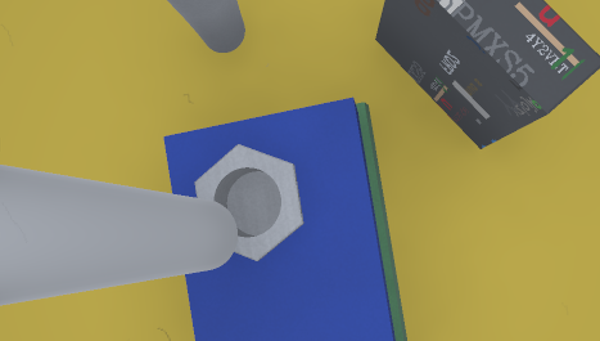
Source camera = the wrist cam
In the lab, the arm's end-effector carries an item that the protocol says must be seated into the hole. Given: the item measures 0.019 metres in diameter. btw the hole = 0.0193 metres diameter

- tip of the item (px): (203, 235)
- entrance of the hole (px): (247, 202)
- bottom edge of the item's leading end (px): (203, 270)
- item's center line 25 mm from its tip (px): (166, 235)
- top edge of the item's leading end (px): (204, 199)
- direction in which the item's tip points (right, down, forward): [0.26, 0.02, 0.96]
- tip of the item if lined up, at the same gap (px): (240, 201)
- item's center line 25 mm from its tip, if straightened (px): (170, 238)
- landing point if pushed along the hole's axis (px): (212, 234)
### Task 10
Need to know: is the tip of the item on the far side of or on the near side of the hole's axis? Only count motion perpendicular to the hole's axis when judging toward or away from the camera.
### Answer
far side
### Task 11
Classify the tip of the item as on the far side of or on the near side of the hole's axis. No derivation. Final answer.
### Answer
far side
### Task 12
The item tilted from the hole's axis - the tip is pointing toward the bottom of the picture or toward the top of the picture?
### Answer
down
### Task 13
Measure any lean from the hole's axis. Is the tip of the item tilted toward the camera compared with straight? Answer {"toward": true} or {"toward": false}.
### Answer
{"toward": true}
